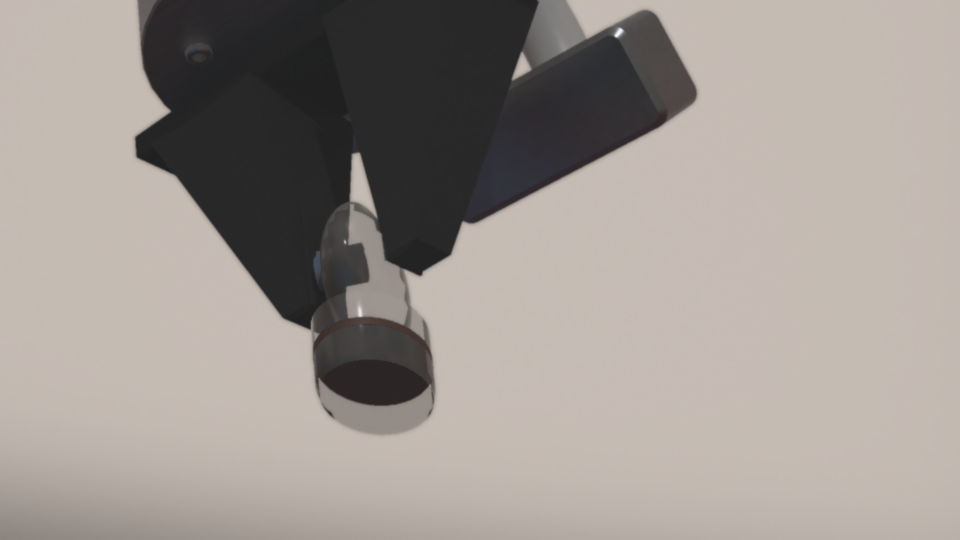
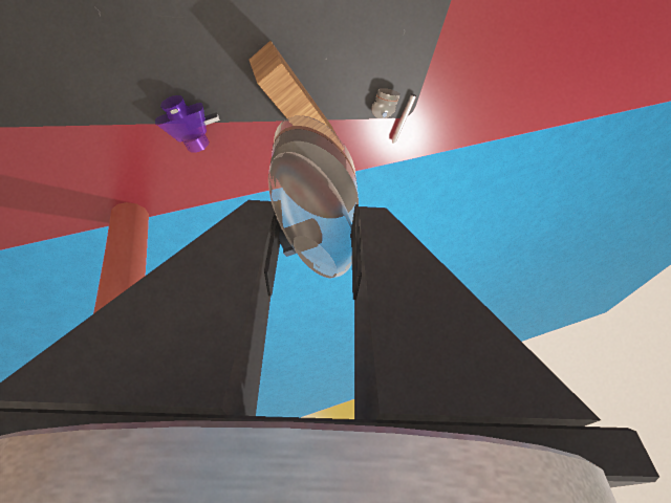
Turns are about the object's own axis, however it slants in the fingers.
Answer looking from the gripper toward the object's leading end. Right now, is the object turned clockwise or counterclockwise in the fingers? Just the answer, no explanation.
Counterclockwise

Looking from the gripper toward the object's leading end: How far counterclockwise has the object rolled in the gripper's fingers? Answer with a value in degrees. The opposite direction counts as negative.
+29.1

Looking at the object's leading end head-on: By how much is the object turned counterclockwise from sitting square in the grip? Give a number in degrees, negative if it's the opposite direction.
-29.1

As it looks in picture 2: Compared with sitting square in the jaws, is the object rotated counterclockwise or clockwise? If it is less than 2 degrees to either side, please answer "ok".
Counterclockwise
